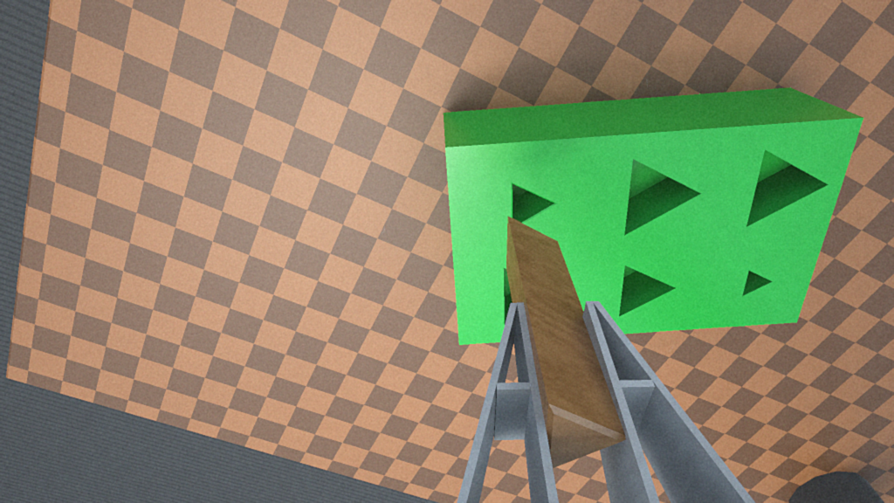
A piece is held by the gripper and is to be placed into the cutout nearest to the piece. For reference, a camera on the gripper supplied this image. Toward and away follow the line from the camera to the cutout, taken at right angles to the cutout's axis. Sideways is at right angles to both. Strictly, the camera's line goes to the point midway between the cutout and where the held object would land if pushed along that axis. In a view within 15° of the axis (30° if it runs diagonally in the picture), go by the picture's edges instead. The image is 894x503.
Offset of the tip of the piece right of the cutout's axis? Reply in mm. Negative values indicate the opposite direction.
-5.1
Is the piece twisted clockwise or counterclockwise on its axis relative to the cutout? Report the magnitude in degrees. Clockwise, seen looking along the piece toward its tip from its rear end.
clockwise, 2°
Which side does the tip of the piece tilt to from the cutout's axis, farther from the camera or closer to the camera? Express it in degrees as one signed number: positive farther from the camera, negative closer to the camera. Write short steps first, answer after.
If it were straight, the piece would be seen about 30° from end-on
It's seen about 29° from end-on
Its rear end leans 30 - 29 = 1° closer to the camera, so its tip points farther from the camera
Final answer: +1
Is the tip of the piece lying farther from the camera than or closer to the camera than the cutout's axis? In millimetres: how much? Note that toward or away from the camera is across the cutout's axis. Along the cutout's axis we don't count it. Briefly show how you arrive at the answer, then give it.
Tip at [523, 240], cutout at [526, 205]
Gap along the axis ≈ 43.8 mm
Pushed straight in, it lands at [507, 188]
Its miss has a component of 22.8 px closer to the camera
Scale that way ≈ 2.21 px/mm
Offset = 22.8 / 2.21 = 10.3 mm
Final answer: closer, 10.3 mm
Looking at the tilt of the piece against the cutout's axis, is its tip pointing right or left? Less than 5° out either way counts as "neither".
neither
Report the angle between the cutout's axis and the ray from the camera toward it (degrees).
27°
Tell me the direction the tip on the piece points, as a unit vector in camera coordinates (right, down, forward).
[0.00, -0.49, 0.87]
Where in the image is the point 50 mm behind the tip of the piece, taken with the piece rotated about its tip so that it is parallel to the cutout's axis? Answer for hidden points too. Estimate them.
[552, 335]
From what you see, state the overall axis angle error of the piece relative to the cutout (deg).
2°
